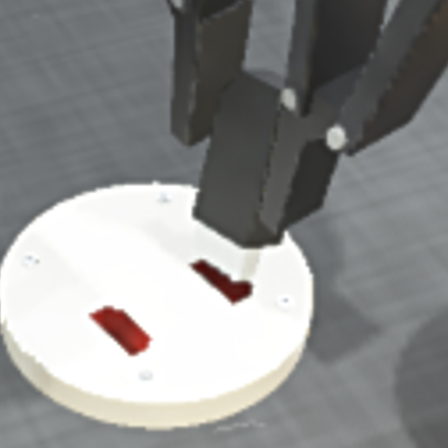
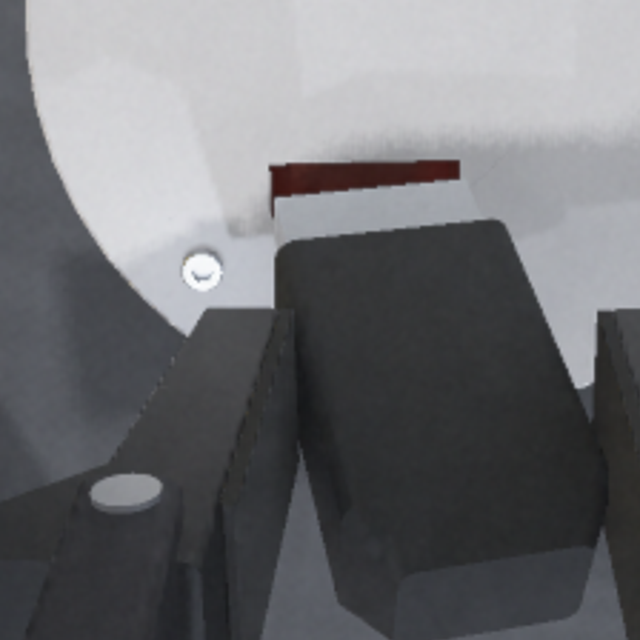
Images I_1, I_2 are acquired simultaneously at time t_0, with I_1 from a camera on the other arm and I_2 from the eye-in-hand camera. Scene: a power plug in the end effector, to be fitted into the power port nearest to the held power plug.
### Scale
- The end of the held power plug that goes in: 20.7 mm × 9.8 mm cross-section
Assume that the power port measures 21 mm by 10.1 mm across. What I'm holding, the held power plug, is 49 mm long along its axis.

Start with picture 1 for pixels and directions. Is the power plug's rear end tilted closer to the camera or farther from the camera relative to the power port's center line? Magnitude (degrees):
20 deg farther

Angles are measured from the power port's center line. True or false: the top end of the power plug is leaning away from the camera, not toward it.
True
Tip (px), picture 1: [226, 264]
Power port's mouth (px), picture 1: [224, 278]
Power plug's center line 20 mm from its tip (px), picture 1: [245, 193]
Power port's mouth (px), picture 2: [365, 205]
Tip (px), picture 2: [368, 222]
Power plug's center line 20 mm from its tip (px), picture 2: [412, 353]
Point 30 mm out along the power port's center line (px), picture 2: [388, 319]
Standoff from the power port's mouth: 5 mm
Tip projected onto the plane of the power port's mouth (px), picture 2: [365, 205]
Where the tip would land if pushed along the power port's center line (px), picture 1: [224, 278]
